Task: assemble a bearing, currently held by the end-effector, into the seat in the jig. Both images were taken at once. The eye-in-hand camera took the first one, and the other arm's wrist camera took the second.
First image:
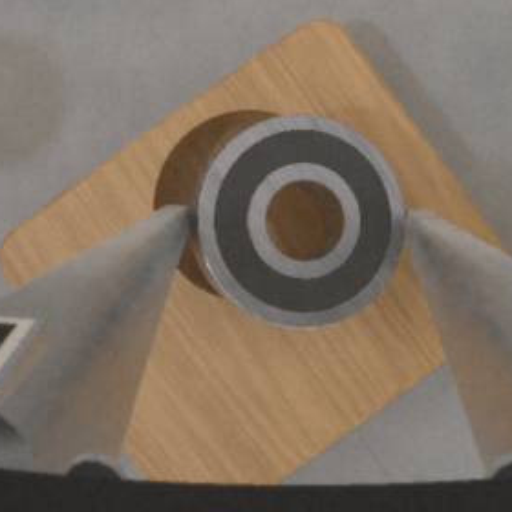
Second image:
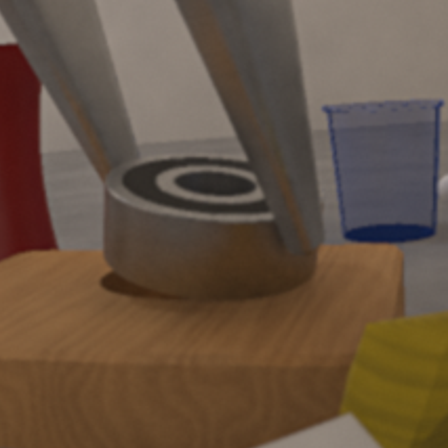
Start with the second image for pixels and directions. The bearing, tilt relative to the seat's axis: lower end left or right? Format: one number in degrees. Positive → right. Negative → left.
-8
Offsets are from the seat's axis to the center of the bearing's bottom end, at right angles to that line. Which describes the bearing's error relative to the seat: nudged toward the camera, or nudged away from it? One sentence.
It's nudged toward the camera.
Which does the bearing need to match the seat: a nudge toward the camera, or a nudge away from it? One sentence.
It needs a nudge away from the camera.
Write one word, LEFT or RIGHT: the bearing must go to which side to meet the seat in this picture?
LEFT
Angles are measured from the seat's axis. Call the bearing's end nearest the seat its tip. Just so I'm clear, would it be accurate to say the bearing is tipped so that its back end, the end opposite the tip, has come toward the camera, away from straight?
Yes
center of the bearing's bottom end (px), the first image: (287, 223)
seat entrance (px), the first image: (249, 205)
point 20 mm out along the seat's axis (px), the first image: (244, 199)
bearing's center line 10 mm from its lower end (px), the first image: (298, 221)
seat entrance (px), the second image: (201, 272)
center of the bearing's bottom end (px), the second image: (210, 254)
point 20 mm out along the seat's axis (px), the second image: (194, 187)
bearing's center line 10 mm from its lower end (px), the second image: (213, 211)
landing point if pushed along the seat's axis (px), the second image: (212, 281)
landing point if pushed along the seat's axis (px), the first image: (287, 224)
